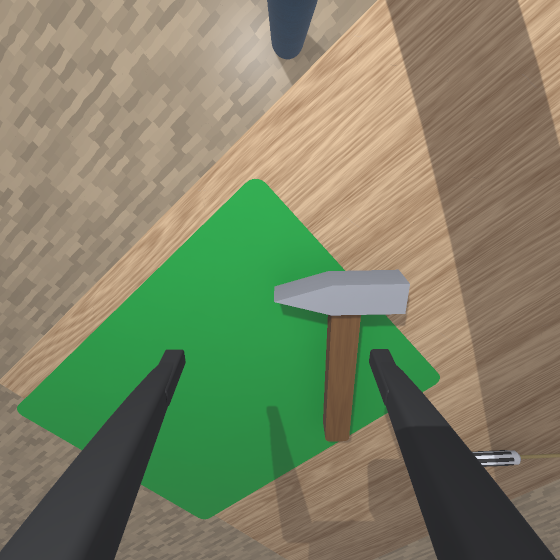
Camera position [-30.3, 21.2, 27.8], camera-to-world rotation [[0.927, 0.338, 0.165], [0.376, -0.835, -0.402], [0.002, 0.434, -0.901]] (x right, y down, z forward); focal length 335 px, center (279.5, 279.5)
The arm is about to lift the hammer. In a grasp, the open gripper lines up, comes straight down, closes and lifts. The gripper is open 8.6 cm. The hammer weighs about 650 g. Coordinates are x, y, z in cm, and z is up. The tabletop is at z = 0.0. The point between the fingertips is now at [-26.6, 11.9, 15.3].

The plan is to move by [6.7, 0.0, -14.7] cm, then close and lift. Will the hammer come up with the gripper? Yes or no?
No
